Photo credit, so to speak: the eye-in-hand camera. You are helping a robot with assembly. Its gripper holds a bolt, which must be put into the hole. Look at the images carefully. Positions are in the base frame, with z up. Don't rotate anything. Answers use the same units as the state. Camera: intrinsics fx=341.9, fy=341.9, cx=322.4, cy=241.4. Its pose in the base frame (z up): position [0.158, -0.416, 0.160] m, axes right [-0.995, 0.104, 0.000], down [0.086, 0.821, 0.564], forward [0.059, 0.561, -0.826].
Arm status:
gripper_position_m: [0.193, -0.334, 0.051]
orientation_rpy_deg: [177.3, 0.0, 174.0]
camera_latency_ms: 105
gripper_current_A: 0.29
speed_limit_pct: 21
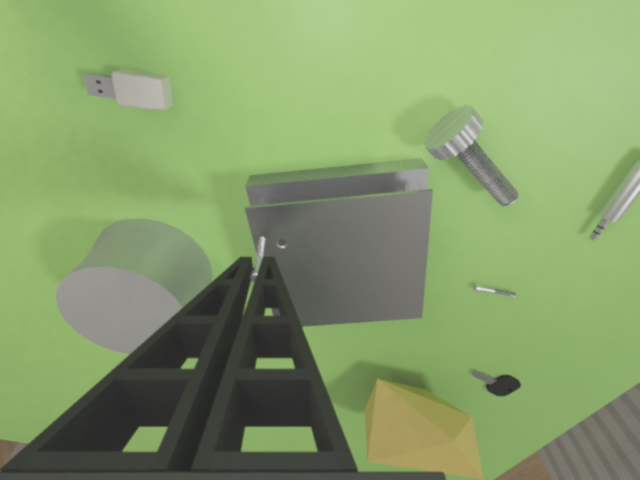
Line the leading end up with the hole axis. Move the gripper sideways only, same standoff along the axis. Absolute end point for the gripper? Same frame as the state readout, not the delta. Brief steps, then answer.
Now at [0.193, -0.334, 0.051]
Move by [-0.008, 0.003, 0.000]
x: 0.193 - 0.008 = 0.185
y: -0.334 + 0.003 = -0.331
z: 0.051 + 0.000 = 0.051
So: [0.185, -0.331, 0.051]
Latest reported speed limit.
21%
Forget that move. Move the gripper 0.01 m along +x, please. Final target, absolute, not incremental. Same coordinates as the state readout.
[0.203, -0.334, 0.051]
